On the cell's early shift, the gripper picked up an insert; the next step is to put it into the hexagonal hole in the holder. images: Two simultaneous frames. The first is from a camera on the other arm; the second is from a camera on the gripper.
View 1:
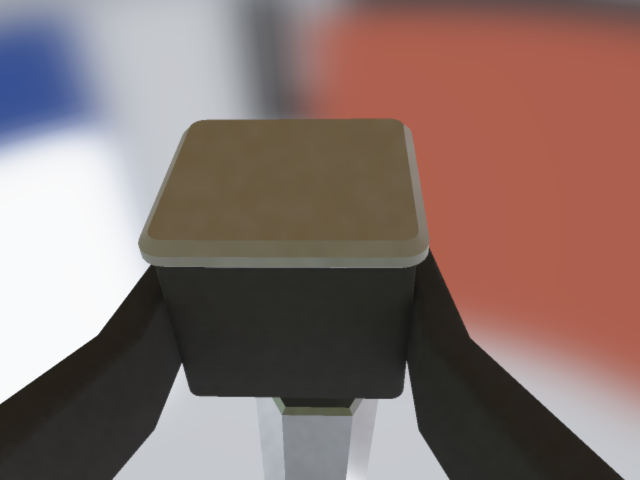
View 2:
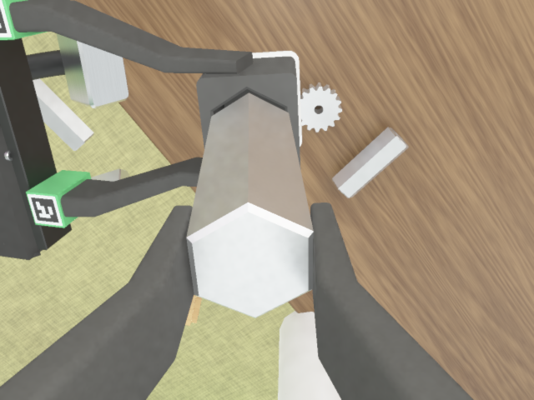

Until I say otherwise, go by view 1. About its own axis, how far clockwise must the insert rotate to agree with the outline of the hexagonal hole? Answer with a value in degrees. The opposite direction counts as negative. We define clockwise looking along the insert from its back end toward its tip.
-2
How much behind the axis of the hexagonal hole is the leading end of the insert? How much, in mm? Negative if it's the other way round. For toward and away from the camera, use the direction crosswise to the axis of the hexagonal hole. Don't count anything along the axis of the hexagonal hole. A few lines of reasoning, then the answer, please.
View 1: tip at (318, 360), hexagonal hole at (300, 323)
View 2: tip at (251, 134), hexagonal hole at (250, 130)
Let g be the gap along the axis, d the offset away from view 1's camera, and s the offset to the right in view 1
s ≈ 3.2 mm
In view 1 it looks 8.3 mm out along the axis: 0.67 g - 0.75 d + 0.01 s = 8.3
In view 2 it looks 0.6 mm across the axis (right is positive): 0.98 d - 0.17 s = 0.6
Solving: g = 13.6 mm, d = 1.2 mm
Final answer: 1.2
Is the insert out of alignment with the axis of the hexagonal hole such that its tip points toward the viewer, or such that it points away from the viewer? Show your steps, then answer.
Tip at (318, 360)
50 mm back along its center line: (315, 465)
If it were straight, that would be at (323, 476)
The difference has a component of 11.3 px away from the viewer
At about 3.44 px/mm, that's 11.3 / 3.44 = 3.3 mm
Its back end leans asin(3.3 / 50) = 4° that way, so its tip points toward the viewer
Final answer: Toward
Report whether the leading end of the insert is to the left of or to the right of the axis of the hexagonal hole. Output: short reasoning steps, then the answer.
Tip at (318, 360), hexagonal hole at (300, 323)
Gap along the axis ≈ 13.6 mm
Pushed straight in, it lands at (316, 318)
Its miss has a component of 15.7 px to the right
Scale that way ≈ 4.88 px/mm
Offset = 15.7 / 4.88 = 3.2 mm
Final answer: Right
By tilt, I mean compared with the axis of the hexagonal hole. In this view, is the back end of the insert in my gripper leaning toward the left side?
Yes
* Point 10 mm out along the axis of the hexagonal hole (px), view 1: (302, 354)
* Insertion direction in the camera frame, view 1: [-0.03, -0.77, -0.63]
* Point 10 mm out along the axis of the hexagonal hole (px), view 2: (248, 139)
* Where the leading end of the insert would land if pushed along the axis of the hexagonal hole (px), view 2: (253, 121)
